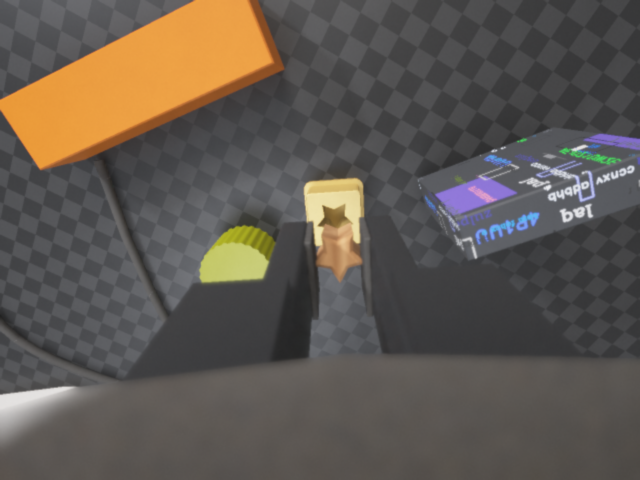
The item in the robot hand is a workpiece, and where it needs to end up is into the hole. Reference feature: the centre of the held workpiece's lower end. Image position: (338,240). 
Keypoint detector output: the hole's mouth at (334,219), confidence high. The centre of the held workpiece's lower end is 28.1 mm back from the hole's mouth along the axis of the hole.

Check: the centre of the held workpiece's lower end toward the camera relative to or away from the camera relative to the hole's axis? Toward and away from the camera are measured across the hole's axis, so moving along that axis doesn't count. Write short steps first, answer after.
Tip at (338,240), hole at (334,219)
Gap along the axis ≈ 28.1 mm
Pushed straight in, it lands at (338,217)
Its miss has a component of 2.0 px toward the camera
Scale that way ≈ 2.1 px/mm
Offset = 2.0 / 2.1 = 1.0 mm
=> toward
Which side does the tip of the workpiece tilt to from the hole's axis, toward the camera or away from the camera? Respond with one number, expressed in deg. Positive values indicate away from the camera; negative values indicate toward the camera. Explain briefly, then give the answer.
Tip at (338,240)
30 mm back along its center line: (338,255)
If it were straight, that would be at (339,276)
The difference has a component of 19.6 px toward the camera
At about 3.0 px/mm, that's 19.6 / 3.0 = 6.5 mm
Its back end leans asin(6.5 / 30) = 13° that way, so its tip points away from the camera
=> 13
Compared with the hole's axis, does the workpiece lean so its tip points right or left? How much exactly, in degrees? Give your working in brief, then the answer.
Tip at (338,240)
30 mm back along its center line: (338,255)
If it were straight, that would be at (339,276)
The difference has a component of 1.0 px left
At about 3.32 px/mm, that's 1.0 / 3.32 = 0.3 mm
Its back end leans asin(0.3 / 30) = 1° that way, so its tip points right
=> right, 1°
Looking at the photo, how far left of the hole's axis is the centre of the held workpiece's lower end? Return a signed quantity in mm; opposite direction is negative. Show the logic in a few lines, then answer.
Tip at (338,240), hole at (334,219)
Gap along the axis ≈ 28.1 mm
Pushed straight in, it lands at (338,217)
Its miss has a component of 3.8 px right
Scale that way ≈ 2.21 px/mm
Offset = 3.8 / 2.21 = 1.7 mm
=> -1.7
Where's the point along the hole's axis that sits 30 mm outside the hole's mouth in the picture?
(334,244)
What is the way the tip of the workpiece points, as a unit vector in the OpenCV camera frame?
[0.06, -0.15, 0.99]
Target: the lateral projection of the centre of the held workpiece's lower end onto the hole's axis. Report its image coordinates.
(334,242)
